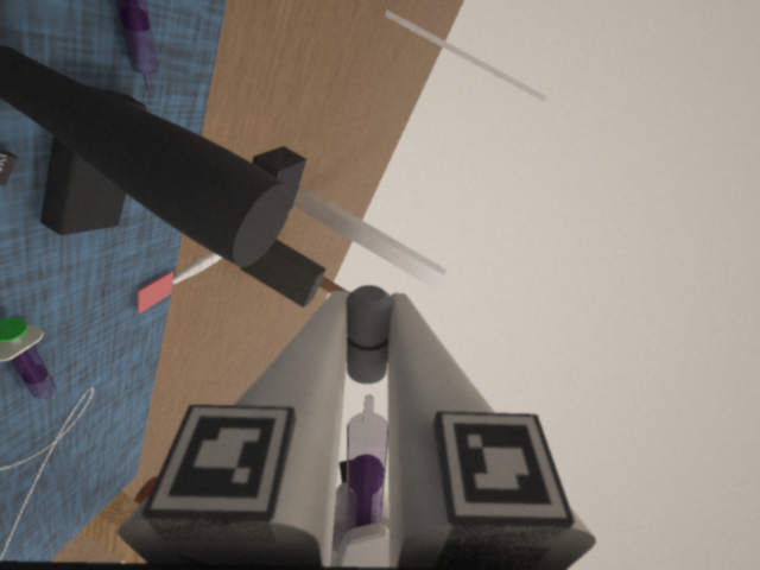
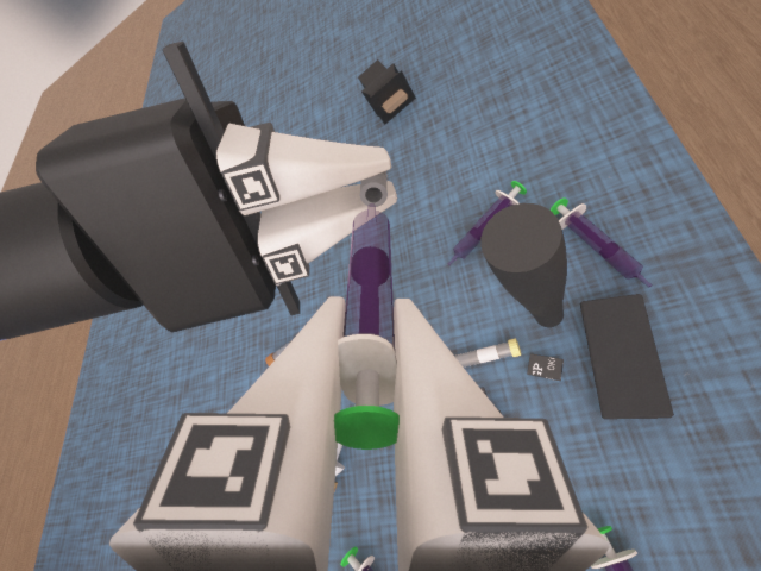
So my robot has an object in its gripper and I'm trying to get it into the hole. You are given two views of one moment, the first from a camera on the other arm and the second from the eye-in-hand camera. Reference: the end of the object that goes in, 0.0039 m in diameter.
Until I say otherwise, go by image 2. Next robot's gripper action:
It's lined up and straight, so push it straight in.
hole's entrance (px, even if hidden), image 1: [366, 369]
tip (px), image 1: [369, 398]
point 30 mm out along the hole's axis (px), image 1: [364, 435]
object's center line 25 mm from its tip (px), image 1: [367, 448]
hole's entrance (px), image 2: [373, 195]
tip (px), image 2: [371, 206]
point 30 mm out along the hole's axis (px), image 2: [373, 233]
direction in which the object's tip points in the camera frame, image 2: [-0.01, -0.67, 0.74]
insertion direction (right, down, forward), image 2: [-0.01, -0.67, 0.74]
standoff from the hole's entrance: 11.5 mm
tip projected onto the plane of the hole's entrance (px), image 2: [372, 192]
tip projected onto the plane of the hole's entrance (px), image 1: [370, 371]
